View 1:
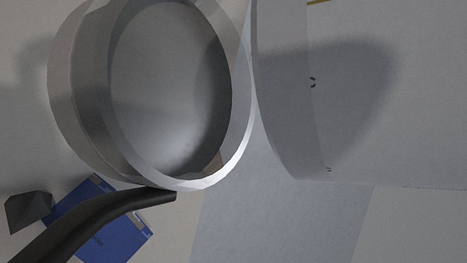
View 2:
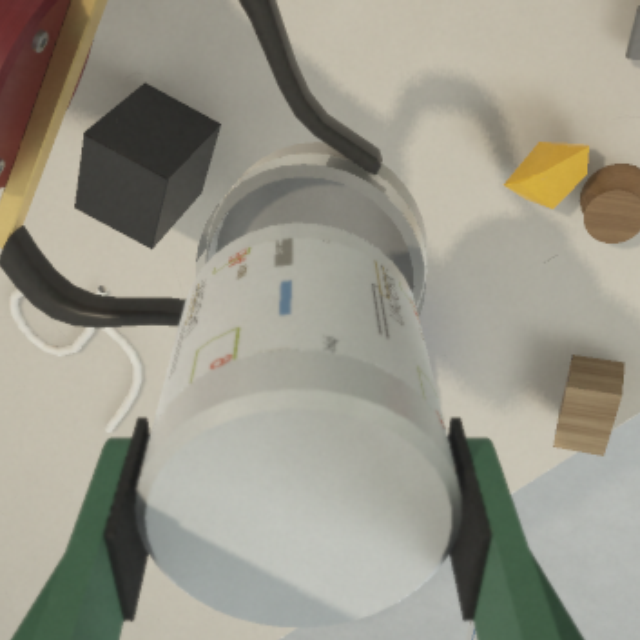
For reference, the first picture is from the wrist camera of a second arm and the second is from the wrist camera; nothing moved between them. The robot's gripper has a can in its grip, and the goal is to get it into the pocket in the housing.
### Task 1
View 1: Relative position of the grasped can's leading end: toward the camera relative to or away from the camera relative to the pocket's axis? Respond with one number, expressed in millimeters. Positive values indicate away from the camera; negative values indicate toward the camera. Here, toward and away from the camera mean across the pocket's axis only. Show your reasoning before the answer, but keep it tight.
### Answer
View 1: leading end at x=295, y=63, pocket at x=197, y=83
View 2: leading end at x=300, y=331, pocket at x=308, y=283
Let g be the gap along the axis, d the offset away from view 1's camera, and s the offset downward in view 1
s ≈ -1.4 mm
In view 1 it looks 23.5 mm out along the axis: 0.72 g + 0.69 d + 0.01 s = 23.5
In view 2 it looks 2.2 mm across the axis (right is positive): 1.0 d + 0.03 s = 2.2
Solving: g = 30.5 mm, d = 2.2 mm
Answer: 2.2

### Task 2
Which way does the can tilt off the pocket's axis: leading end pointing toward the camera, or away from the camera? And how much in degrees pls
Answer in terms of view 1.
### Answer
toward, 10°

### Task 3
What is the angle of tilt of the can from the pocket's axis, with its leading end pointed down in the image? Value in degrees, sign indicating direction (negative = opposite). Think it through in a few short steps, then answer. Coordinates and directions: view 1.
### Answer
Leading end at x=295, y=63
30 mm back along its center line: x=449, y=44
If it were straight, that would be at x=450, y=39
The difference has a component of 4.6 px down in the image
At about 5.6 px/mm, that's 4.6 / 5.6 = 0.8 mm
Its back end leans asin(0.8 / 30) = 2° that way, so its leading end points up in the image
Answer: -2

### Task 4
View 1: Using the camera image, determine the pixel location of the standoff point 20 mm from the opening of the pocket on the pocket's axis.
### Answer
x=254, y=75

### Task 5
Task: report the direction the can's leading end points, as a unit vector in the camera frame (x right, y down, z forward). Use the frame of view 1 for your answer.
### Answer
[-0.88, 0.01, 0.47]

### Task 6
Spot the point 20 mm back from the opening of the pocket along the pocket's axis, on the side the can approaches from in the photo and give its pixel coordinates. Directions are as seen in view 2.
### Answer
x=296, y=315

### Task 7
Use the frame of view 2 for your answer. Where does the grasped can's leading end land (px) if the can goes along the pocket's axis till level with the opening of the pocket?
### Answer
x=318, y=282

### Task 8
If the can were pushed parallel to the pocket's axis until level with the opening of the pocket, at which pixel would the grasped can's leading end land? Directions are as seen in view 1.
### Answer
x=201, y=77
